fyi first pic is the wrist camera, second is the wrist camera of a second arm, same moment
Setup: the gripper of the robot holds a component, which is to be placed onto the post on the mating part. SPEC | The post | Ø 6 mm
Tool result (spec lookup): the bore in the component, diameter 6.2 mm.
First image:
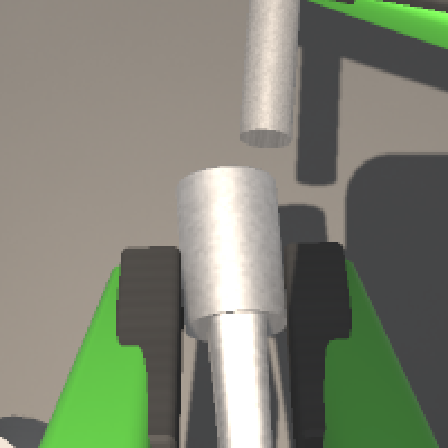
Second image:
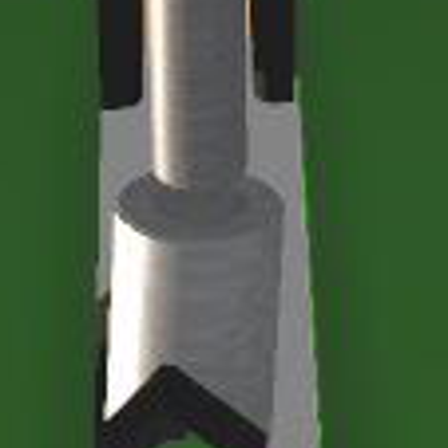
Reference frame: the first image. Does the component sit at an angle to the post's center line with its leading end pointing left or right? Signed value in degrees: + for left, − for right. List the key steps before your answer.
Leading end at (225, 184)
20 mm back along its center line: (238, 356)
If it were straight, that would be at (212, 359)
The difference has a component of 25.9 px right
At about 9.37 px/mm, that's 25.9 / 9.37 = 2.8 mm
Its tail end leans asin(2.8 / 20) = 8° that way, so its leading end points left
So: +8
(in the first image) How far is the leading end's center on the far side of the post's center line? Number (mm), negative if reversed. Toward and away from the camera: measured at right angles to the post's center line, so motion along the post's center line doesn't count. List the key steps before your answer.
The first image: leading end at (225, 184), post at (265, 138)
The second image: leading end at (199, 202), post at (200, 163)
Let g be the gap along the axis, d the offset away from the first image's camera, and s the offset to the right in the first image
s ≈ -4.1 mm
In the first image it looks 5.3 mm out along the axis: 0.93 g + 0.36 d = 5.3
In the second image it looks -0.1 mm across the axis (right is positive): 1.0 d - 0.03 s = -0.1
Solving: g = 5.8 mm, d = -0.2 mm
So: -0.2
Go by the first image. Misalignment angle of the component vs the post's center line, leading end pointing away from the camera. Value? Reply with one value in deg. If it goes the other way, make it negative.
+4
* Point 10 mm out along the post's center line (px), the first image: (259, 222)
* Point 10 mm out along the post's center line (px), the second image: (202, 293)
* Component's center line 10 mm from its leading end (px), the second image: (193, 338)
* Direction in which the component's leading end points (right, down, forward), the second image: [0.06, -0.97, -0.24]
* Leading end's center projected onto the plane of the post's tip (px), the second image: (198, 127)
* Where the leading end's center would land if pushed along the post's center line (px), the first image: (229, 135)
